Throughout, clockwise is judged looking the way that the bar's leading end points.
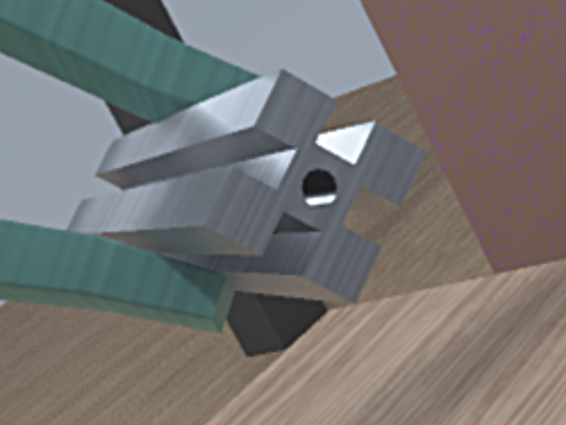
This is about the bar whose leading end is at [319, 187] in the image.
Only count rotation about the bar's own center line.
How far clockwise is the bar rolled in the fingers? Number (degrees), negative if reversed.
-7
